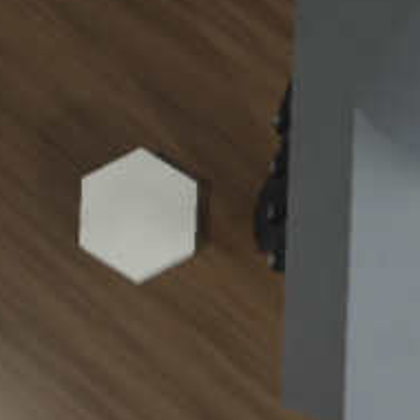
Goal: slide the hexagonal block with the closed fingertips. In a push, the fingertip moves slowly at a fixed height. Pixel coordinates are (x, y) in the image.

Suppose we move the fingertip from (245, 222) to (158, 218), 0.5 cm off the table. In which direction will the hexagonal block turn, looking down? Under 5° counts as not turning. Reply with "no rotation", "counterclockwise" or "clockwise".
no rotation

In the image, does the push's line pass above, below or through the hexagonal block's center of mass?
Through it

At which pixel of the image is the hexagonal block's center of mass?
(139, 217)
